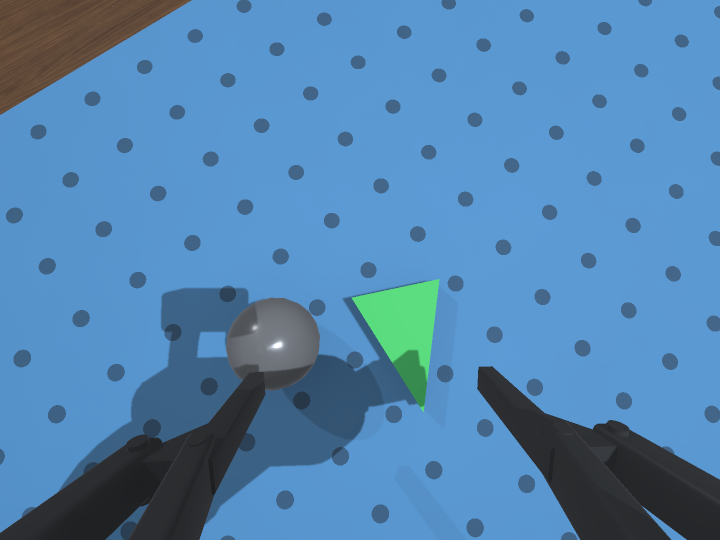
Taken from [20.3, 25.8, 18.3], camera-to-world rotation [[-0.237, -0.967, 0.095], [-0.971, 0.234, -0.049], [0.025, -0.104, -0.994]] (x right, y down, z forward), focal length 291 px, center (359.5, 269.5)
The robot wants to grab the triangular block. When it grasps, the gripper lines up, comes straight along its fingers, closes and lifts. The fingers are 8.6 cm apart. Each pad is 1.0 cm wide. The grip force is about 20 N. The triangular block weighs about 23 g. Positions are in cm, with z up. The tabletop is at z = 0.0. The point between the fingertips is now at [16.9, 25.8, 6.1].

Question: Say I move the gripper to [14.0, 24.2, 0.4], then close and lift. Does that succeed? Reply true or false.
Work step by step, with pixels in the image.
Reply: Open fingertips: [329, 398] and [474, 394]
Their height above the table: 0.4 cm
Way in: clear.
The fingers overlap it by 1.1 cm from their tips.
Width at the pads: 0.6 cm
Once gripped, the pads press on it about 20° from head-on.
Weight: about 23 g
Center of mass: [402, 327]
The pads can hold that.
Answer: true
